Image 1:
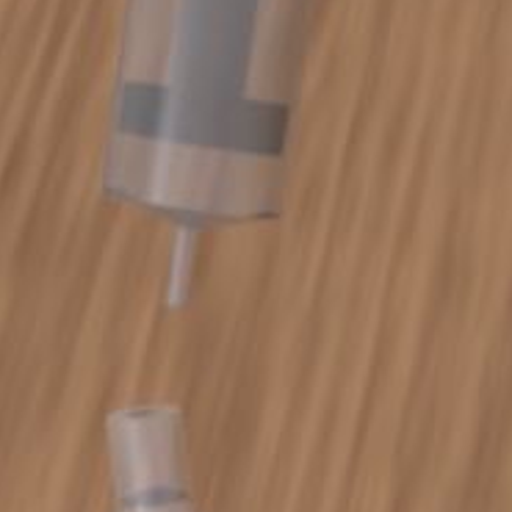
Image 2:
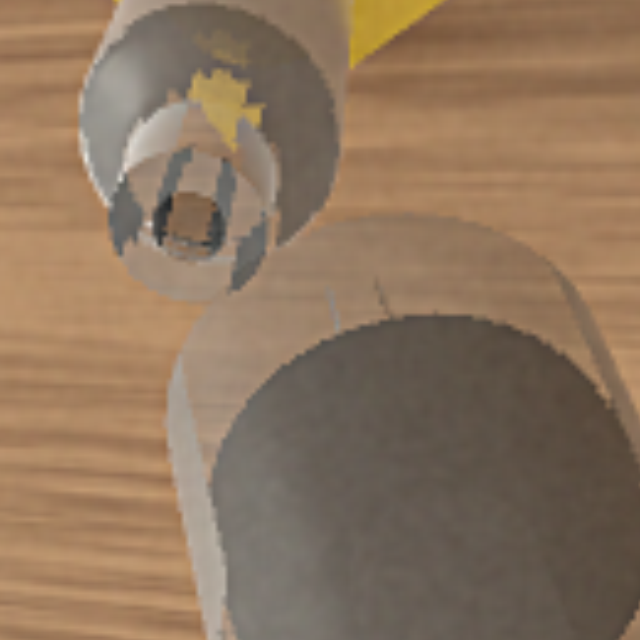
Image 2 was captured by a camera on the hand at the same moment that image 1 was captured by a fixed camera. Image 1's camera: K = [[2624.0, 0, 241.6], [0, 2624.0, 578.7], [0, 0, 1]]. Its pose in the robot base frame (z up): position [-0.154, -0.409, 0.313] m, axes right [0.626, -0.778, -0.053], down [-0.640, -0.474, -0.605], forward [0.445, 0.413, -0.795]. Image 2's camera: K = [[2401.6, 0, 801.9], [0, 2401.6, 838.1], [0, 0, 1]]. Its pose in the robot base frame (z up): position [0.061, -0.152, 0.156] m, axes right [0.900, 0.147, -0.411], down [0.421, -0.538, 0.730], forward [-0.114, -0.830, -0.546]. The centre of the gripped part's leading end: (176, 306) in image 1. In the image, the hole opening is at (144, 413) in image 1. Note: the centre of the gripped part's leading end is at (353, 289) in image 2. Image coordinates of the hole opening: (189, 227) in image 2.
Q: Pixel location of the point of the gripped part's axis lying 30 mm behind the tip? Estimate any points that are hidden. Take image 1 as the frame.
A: (211, 66)
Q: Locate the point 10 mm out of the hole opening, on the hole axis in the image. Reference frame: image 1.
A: (134, 333)
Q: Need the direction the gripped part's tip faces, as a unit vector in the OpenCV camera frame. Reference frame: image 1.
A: [-0.15, 0.97, 0.20]
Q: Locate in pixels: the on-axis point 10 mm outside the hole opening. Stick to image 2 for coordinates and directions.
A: (175, 282)
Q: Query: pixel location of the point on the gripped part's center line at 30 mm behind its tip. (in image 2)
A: (459, 612)
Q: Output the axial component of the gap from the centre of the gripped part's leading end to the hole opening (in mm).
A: 11.7 mm
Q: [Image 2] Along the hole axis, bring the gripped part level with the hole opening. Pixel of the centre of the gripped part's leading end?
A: (356, 226)
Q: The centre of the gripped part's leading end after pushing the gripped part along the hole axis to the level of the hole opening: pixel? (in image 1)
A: (186, 396)
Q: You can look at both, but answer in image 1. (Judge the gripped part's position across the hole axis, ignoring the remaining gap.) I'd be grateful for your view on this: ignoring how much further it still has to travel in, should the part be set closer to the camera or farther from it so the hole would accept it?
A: closer
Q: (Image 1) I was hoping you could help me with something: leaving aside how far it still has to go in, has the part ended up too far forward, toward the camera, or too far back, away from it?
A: back
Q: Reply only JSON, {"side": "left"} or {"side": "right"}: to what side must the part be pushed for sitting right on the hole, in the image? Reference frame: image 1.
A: {"side": "left"}
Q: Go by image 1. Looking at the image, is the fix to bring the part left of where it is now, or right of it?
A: The fix is to bring it left.
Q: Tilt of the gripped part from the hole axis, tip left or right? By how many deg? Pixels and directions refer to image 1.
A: left, 15°
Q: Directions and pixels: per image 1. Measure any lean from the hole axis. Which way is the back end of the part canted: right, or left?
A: It's canted right.
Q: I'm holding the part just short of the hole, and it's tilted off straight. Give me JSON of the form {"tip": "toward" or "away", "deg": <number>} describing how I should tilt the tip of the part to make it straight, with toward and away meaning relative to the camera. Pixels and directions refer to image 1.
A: {"tip": "away", "deg": 2}
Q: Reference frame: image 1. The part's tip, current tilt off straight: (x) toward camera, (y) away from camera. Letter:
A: x
